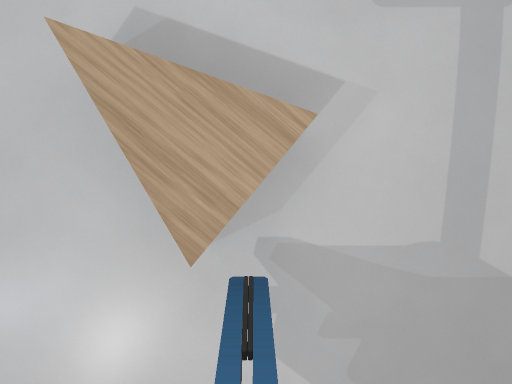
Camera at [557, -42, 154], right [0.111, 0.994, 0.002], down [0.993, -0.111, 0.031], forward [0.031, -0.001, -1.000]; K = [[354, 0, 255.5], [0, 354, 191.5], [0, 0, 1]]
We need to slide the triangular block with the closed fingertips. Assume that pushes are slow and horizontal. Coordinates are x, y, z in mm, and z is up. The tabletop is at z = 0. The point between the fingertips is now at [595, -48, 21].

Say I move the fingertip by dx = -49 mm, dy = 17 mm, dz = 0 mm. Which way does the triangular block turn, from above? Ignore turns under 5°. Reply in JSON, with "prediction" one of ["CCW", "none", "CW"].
{"prediction": "CCW"}

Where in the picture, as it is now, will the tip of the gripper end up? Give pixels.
[280, 147]

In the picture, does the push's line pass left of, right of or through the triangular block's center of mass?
Right of it

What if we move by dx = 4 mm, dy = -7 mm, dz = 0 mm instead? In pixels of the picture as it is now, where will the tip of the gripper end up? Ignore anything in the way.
[232, 293]
